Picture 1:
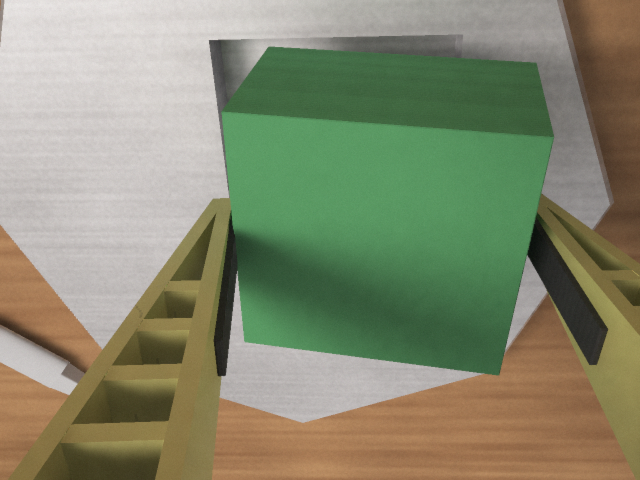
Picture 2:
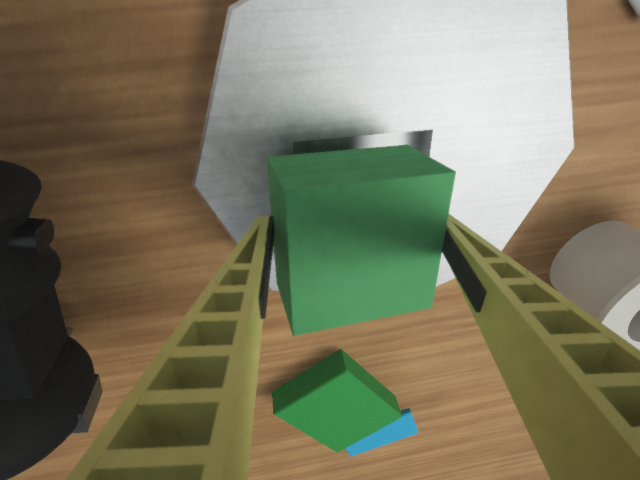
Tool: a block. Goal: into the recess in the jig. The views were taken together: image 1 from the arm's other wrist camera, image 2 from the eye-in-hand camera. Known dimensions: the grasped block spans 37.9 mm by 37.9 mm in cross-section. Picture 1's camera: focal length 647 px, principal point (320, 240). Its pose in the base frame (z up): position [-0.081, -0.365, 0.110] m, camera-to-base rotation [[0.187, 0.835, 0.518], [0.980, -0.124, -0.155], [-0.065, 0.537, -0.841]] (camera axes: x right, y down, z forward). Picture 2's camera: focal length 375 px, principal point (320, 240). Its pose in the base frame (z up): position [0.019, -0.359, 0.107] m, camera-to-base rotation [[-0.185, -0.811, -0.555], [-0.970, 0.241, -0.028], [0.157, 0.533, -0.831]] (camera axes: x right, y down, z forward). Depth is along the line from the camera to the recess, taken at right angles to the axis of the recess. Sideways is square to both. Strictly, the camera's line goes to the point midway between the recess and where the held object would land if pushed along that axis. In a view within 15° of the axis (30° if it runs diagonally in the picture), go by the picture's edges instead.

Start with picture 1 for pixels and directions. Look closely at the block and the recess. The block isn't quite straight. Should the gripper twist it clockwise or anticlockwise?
anticlockwise
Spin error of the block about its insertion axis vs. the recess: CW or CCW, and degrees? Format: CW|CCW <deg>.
CW 2.5
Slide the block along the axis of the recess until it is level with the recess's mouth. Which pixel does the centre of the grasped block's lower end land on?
(389, 150)
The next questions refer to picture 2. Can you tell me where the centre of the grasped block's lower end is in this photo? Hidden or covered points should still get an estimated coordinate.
(338, 216)
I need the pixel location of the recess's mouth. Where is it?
(362, 200)
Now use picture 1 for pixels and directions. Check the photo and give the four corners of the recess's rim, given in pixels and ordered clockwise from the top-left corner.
(208, 39), (463, 34), (446, 250), (235, 249)
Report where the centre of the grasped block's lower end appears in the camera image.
(390, 170)
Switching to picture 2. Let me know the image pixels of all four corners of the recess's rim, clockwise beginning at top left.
(292, 141), (433, 129), (418, 246), (301, 261)
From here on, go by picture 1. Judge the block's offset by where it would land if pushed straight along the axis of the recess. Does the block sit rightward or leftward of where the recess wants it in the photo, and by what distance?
Rightward, 8.8 mm
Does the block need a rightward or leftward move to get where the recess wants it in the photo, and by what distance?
Leftward, 8.8 mm
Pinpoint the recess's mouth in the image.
(337, 153)
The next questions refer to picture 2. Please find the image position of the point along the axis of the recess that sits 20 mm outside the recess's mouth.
(382, 234)
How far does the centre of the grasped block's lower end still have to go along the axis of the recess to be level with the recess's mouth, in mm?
7.5 mm
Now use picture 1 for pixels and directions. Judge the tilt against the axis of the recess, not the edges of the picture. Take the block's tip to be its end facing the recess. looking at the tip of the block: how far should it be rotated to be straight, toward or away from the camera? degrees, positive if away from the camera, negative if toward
+3.1°
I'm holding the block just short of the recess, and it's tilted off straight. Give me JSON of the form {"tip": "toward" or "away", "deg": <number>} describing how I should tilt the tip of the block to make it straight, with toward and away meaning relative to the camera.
{"tip": "away", "deg": 3.1}
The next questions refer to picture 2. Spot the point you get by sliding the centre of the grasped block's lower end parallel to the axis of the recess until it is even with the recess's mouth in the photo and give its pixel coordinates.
(333, 204)
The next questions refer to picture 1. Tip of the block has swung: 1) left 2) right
2
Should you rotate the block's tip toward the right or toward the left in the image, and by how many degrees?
Toward the left, 6.8°
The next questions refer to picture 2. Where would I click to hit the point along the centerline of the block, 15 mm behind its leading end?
(357, 242)
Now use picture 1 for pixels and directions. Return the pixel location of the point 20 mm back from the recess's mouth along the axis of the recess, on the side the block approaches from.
(331, 212)
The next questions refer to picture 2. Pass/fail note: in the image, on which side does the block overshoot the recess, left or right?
Left
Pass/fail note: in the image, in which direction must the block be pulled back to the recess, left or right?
Right
